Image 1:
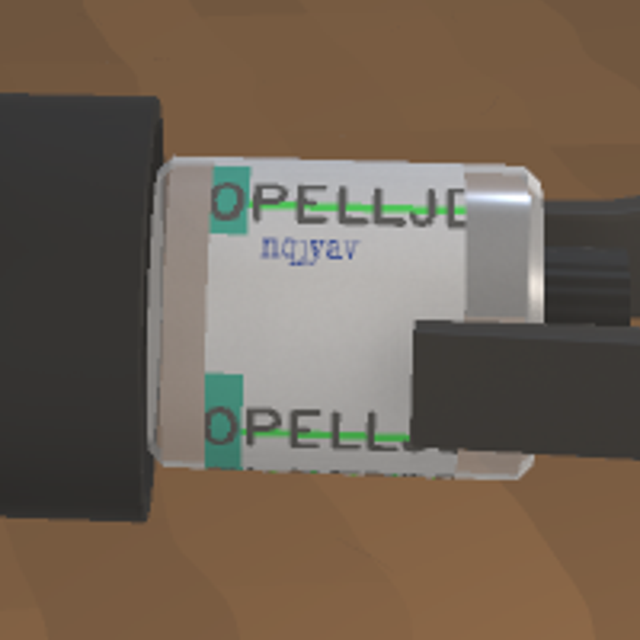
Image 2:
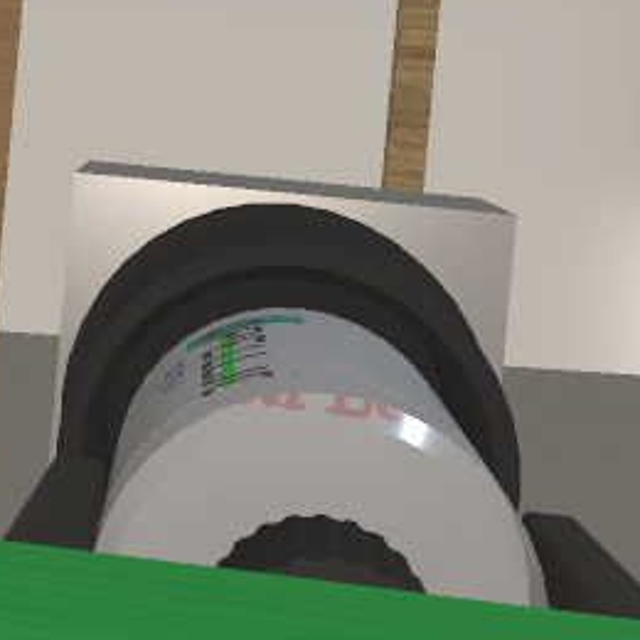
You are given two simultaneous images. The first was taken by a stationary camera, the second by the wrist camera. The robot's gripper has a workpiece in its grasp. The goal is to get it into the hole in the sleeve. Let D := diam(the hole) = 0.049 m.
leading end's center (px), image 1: (154, 310)
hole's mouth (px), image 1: (153, 309)
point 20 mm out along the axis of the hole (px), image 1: (297, 314)
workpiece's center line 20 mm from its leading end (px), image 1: (299, 315)
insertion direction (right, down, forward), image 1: [-0.99, -0.03, 0.11]
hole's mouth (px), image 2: (284, 471)
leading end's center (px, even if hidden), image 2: (284, 473)
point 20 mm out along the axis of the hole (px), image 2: (294, 519)
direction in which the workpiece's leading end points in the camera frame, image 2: [0.11, 0.01, 0.99]
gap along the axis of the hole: 0 mm
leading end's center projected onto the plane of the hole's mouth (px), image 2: (284, 473)
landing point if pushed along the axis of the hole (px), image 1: (153, 310)
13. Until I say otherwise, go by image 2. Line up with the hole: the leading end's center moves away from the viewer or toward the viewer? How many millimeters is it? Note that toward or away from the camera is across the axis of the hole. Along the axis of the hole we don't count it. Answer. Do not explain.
0 mm
